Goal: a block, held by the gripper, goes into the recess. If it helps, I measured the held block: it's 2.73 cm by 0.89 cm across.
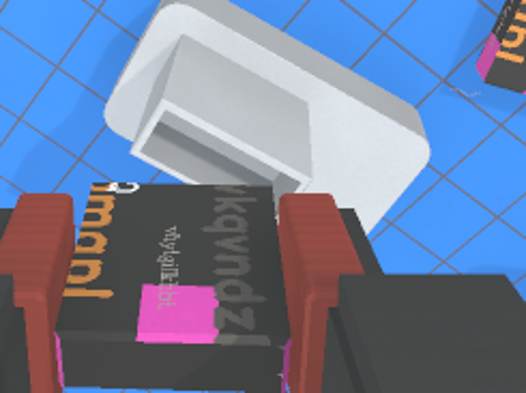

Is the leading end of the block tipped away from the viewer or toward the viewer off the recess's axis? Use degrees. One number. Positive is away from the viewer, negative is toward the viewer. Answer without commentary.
1.0
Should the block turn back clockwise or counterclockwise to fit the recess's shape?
clockwise
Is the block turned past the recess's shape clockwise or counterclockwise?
counterclockwise
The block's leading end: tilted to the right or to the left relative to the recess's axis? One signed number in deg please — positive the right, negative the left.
-4.3
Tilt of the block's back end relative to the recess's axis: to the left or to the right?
Right
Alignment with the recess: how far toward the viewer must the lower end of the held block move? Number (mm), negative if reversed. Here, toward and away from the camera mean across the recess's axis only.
-6.1
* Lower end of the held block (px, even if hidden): (182, 206)
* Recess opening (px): (220, 167)
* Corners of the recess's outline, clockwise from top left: (165, 109), (301, 182), (272, 222), (139, 152)
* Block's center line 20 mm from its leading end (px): (176, 286)
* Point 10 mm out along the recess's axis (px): (216, 196)
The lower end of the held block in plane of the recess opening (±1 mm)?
No
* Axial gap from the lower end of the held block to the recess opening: 24.1 mm
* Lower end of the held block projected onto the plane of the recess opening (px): (197, 134)
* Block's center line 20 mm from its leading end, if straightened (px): (165, 287)
